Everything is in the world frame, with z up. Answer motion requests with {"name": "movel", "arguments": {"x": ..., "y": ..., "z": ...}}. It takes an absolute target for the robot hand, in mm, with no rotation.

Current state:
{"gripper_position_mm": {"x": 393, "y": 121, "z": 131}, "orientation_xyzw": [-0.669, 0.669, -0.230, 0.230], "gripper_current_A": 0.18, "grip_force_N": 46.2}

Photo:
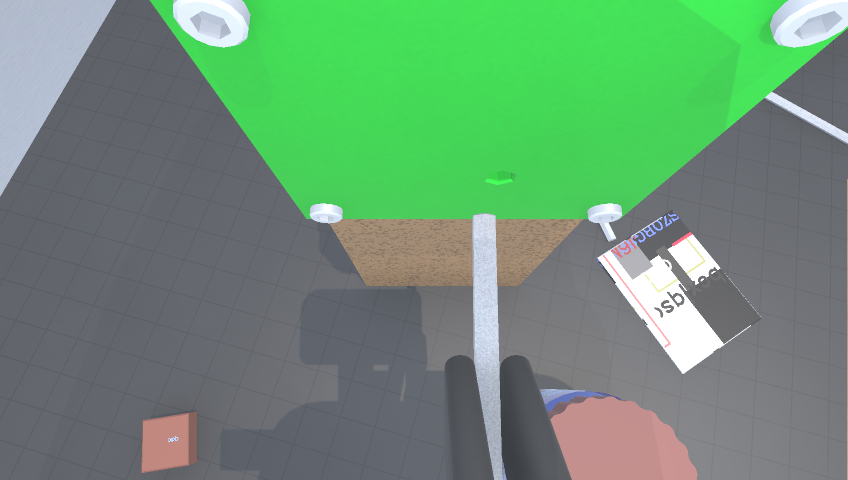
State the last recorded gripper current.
0.18 A
